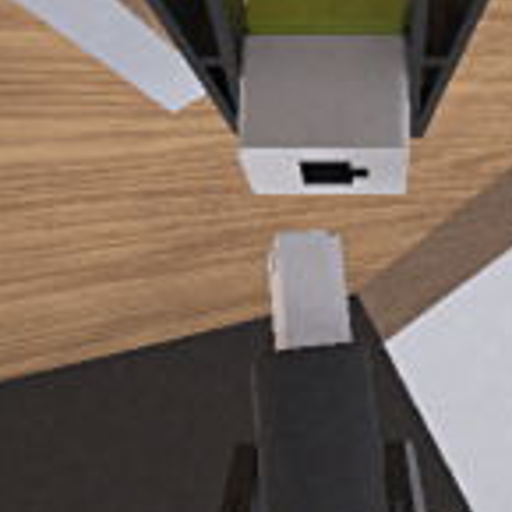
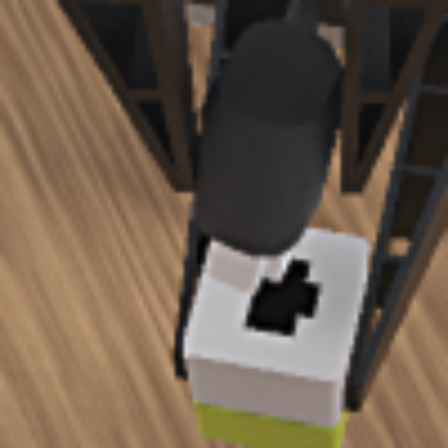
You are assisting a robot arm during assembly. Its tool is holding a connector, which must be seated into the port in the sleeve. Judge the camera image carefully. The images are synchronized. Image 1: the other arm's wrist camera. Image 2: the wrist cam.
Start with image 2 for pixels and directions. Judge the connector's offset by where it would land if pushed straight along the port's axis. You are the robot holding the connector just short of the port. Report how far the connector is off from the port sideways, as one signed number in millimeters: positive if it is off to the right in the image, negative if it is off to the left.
-3.6 mm

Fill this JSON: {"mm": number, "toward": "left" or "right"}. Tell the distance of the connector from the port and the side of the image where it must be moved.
{"mm": 3.6, "toward": "right"}

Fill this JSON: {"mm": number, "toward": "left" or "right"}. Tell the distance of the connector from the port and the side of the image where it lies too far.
{"mm": 3.6, "toward": "left"}

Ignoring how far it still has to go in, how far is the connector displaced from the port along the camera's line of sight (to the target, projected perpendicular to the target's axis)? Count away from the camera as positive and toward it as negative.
+1.7 mm

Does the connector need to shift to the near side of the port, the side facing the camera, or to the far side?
near

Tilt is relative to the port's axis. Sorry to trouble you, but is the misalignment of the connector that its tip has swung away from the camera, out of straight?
Yes

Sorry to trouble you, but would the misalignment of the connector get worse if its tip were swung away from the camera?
Yes

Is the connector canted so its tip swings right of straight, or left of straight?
Left

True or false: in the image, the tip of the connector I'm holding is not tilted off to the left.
False

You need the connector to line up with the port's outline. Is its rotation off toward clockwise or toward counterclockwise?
It's off toward clockwise.
